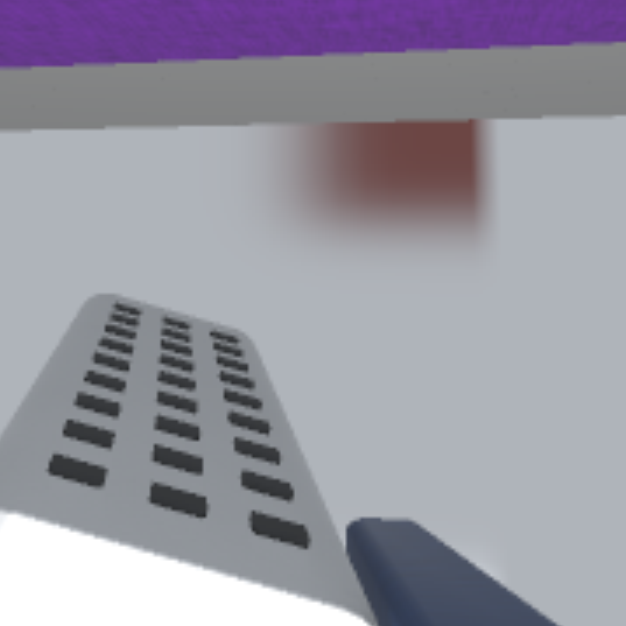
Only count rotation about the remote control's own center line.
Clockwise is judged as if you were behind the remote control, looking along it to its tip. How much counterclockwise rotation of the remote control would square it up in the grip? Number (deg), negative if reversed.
15
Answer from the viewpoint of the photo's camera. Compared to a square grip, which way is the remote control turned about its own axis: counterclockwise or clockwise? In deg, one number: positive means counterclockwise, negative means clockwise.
-15
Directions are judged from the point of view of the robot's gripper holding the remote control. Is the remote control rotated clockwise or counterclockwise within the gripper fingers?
Clockwise
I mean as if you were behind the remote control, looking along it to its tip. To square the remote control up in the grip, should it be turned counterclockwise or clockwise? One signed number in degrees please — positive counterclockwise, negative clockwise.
15
